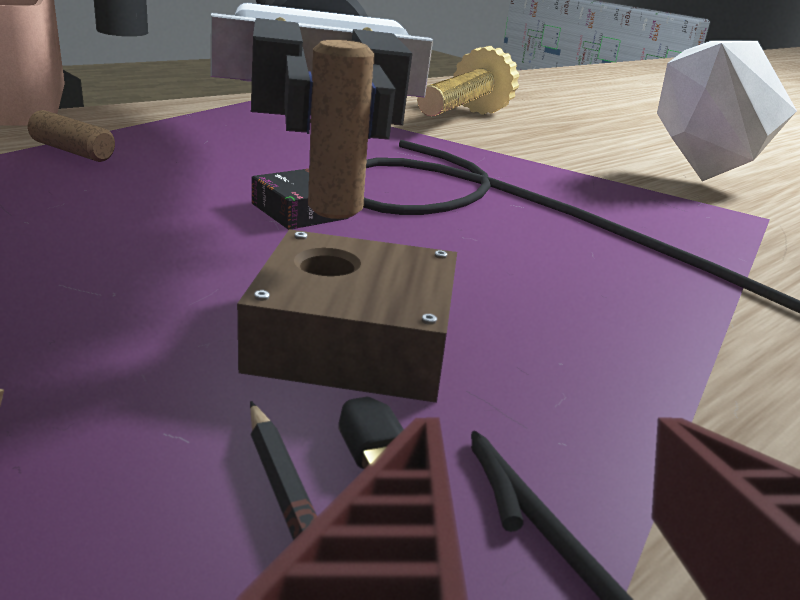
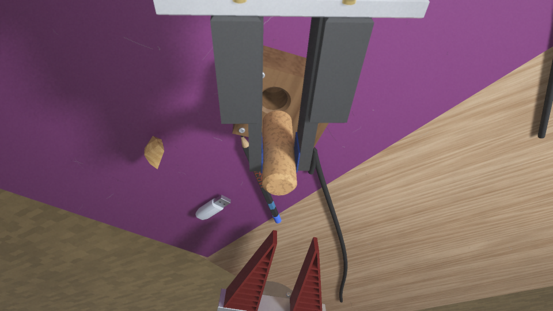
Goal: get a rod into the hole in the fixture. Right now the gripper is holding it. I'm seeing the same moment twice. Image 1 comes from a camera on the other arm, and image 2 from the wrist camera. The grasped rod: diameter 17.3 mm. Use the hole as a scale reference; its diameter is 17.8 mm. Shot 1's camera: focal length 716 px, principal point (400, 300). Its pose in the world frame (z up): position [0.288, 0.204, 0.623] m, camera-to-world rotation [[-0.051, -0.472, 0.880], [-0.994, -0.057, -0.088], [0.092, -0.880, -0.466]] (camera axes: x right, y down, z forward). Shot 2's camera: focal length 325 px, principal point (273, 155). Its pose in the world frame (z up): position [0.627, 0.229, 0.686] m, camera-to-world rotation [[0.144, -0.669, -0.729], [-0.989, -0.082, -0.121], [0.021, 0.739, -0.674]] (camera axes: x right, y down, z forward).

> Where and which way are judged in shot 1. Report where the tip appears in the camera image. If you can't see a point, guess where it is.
(335, 210)

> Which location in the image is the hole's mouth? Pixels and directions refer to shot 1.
(327, 261)

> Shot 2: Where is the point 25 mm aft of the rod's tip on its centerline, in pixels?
(278, 150)

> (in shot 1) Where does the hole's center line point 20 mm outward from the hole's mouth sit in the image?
(330, 203)

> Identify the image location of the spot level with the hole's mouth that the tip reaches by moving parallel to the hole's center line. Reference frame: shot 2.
(276, 101)

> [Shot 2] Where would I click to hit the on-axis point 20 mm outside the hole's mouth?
(274, 122)

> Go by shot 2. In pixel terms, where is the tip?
(277, 119)

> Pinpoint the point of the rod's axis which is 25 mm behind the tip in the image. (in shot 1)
(339, 132)

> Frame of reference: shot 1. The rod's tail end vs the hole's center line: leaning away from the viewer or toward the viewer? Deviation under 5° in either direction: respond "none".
none

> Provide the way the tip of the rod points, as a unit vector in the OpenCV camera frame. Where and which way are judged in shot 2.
[-0.02, -0.74, 0.67]

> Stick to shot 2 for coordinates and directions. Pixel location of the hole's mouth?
(273, 101)

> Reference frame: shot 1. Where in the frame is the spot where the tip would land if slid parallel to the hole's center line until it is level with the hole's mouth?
(332, 261)
